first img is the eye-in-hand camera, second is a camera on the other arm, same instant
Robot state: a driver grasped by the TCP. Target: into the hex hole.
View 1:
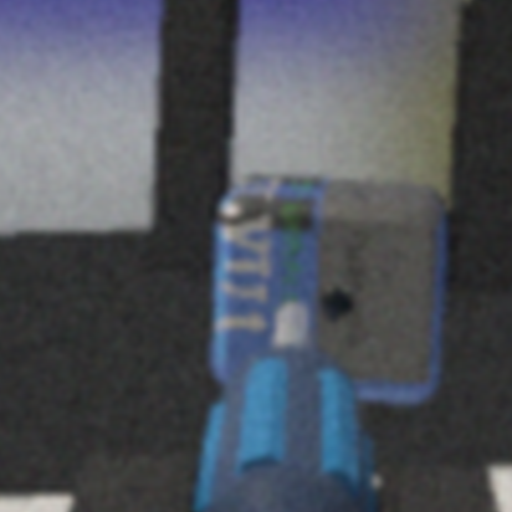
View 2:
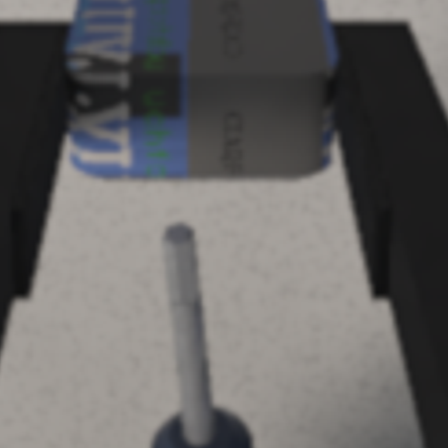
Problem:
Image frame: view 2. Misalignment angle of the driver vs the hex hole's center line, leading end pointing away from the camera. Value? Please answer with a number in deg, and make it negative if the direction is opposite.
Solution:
1.3
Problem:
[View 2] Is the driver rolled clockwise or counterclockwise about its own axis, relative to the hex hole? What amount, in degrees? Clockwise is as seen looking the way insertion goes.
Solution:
Hard to tell from this view: somewhere between 7.0° clockwise and 31.0° counterclockwise. I'd look again from closer, or from another side.
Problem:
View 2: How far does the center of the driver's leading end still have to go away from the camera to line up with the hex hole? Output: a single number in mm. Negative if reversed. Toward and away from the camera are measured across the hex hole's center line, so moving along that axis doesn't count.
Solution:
2.7
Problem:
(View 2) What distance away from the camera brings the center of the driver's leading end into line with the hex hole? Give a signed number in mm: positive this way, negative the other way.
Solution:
2.7
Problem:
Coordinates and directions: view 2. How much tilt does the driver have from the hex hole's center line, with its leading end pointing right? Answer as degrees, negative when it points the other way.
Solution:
-4.9
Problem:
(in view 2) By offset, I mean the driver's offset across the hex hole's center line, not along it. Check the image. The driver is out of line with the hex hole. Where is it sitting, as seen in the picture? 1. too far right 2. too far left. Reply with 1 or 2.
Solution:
2
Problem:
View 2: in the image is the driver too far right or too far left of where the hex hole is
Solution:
too far left
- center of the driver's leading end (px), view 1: [294, 317]
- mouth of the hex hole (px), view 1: [337, 305]
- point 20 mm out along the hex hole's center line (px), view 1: [325, 350]
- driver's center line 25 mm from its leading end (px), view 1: [291, 377]
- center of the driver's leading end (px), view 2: [177, 232]
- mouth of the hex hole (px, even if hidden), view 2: [212, 117]
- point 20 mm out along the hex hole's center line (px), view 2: [211, 242]
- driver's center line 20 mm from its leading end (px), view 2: [191, 353]
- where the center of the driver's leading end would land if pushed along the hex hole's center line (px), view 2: [177, 130]
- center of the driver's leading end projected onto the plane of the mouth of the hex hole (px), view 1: [305, 284]
